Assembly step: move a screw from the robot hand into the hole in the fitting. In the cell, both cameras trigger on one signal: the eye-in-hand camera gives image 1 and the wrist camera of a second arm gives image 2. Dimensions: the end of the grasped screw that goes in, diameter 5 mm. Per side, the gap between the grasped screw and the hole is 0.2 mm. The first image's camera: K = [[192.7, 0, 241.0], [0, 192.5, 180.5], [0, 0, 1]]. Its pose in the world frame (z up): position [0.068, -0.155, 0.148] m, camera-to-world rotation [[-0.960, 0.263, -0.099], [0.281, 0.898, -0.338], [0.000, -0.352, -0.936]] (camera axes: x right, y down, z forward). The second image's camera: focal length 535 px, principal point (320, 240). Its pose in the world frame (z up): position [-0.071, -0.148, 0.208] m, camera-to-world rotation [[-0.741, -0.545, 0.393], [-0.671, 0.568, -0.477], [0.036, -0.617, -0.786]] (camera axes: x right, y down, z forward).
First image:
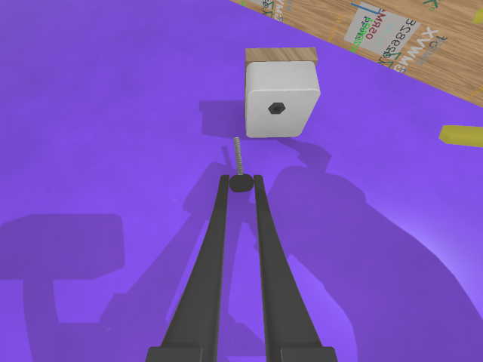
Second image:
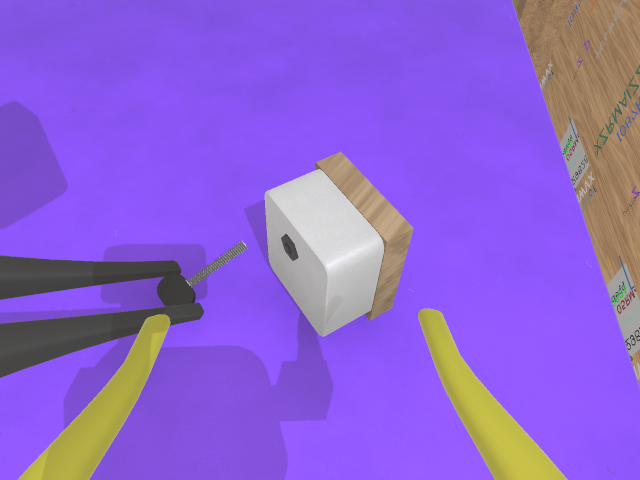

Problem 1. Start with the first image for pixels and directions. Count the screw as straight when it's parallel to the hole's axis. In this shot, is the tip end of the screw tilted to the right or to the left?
It's tilted to the left.
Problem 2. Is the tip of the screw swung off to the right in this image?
No.
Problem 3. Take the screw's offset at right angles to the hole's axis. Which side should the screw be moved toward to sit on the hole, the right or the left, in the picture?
right
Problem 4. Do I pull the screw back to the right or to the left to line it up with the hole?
right
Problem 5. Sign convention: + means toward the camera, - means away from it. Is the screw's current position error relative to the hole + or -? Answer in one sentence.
The error is -.
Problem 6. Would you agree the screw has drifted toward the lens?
No
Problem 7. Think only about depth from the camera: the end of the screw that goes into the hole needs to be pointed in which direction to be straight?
Away from the camera
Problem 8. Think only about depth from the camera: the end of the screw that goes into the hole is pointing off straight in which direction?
Toward the camera
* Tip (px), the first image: (236, 138)
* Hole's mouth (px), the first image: (276, 109)
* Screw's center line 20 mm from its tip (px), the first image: (239, 162)
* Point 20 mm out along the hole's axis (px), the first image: (279, 134)
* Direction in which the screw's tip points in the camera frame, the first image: [-0.11, -0.98, 0.16]
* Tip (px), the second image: (244, 244)
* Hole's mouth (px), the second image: (288, 248)
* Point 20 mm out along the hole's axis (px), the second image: (242, 270)
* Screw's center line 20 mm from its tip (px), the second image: (208, 270)
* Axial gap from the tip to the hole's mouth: 6.0 mm
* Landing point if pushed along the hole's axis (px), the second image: (256, 239)
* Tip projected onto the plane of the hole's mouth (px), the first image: (236, 131)
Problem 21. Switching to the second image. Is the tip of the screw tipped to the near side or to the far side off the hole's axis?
Near side
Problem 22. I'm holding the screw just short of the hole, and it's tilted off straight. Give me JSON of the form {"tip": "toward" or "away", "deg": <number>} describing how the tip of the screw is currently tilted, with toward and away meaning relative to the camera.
{"tip": "toward", "deg": 6}
